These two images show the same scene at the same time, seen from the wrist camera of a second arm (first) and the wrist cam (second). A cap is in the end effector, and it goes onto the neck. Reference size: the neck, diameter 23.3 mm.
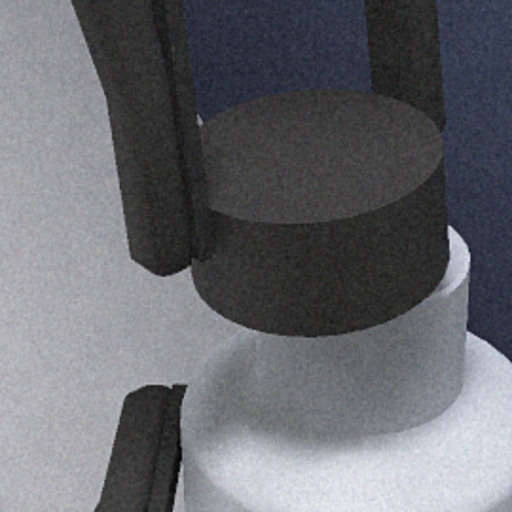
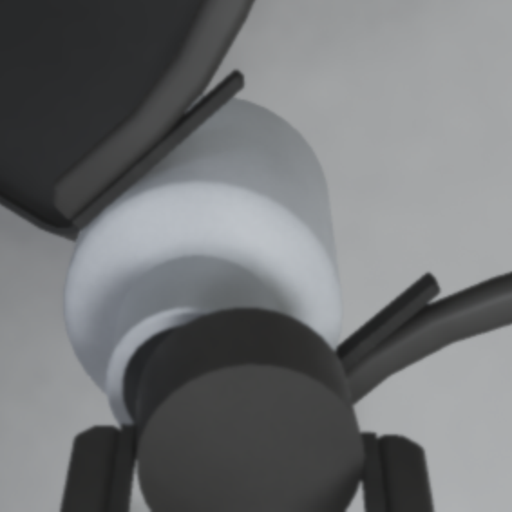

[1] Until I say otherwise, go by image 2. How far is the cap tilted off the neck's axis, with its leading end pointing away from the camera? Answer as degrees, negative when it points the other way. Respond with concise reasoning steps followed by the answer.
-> Leading end at (242, 399)
10 mm back along its center line: (248, 448)
If it were straight, that would be at (241, 445)
The difference has a component of 2.3 px farther from the camera
At about 7.24 px/mm, that's 2.3 / 7.24 = 0.3 mm
Its tail end leans asin(0.3 / 10) = 2° that way, so its leading end points closer to the camera
So: -2
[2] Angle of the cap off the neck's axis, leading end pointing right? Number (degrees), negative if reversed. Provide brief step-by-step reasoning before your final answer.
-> Leading end at (242, 399)
10 mm back along its center line: (248, 448)
If it were straight, that would be at (241, 445)
The difference has a component of 7.4 px right
At about 8.32 px/mm, that's 7.4 / 8.32 = 0.9 mm
Its tail end leans asin(0.9 / 10) = 5° that way, so its leading end points left
So: -5
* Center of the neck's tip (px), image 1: (360, 249)
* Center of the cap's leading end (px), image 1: (319, 258)
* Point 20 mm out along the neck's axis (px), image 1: (362, 80)
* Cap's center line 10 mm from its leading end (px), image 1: (310, 176)
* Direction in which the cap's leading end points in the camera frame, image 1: [0.12, 0.91, 0.41]
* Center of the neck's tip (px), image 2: (195, 390)
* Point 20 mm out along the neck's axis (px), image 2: (186, 486)
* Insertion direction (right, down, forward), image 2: [0.06, -0.27, 0.96]
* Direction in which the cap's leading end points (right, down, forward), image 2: [-0.03, -0.30, 0.95]
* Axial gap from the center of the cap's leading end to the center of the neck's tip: 1.4 mm
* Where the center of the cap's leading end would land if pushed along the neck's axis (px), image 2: (242, 393)
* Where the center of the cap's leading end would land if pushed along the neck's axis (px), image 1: (319, 270)
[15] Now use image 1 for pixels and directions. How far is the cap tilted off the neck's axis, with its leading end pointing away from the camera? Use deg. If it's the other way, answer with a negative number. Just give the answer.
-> 2
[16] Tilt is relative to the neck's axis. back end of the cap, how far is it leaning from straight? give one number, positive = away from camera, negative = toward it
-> -2°
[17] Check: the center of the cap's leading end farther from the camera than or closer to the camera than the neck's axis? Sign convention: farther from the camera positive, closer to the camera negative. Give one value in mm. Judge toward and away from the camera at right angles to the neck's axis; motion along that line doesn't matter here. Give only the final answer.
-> -4.3
